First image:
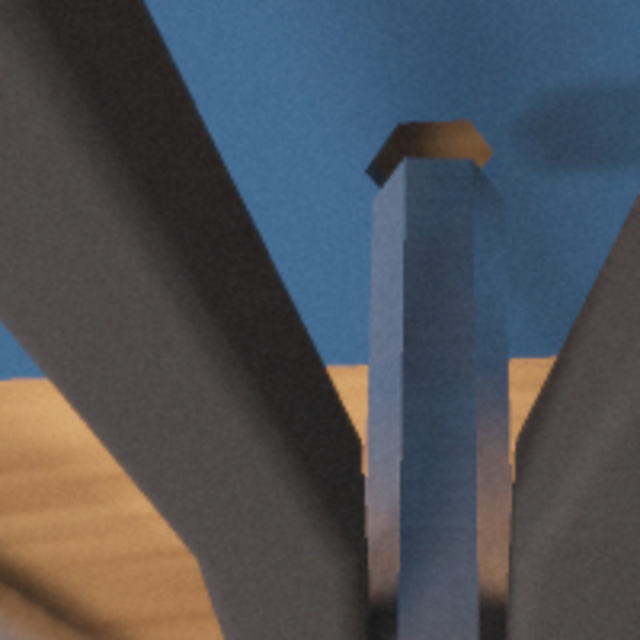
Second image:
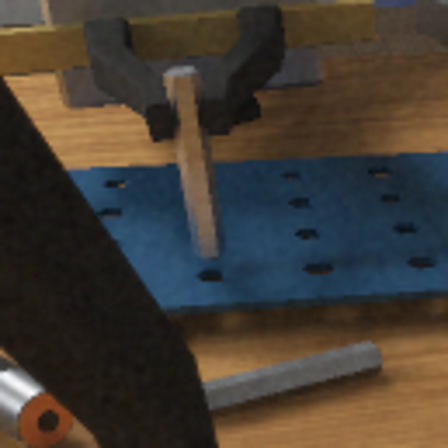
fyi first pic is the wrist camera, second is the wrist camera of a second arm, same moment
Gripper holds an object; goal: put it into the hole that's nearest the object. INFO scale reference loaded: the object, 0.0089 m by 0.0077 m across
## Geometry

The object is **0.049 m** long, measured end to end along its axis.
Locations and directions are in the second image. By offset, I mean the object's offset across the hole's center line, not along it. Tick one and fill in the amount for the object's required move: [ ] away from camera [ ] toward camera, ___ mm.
Toward camera, 2.3 mm
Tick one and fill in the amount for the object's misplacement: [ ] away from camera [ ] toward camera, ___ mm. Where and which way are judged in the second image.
Away from camera, 2.3 mm
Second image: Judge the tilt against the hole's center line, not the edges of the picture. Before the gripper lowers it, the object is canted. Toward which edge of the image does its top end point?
Left
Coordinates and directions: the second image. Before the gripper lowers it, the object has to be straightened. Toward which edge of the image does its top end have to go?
Right
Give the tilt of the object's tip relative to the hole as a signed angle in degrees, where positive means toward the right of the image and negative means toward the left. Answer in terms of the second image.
+3°
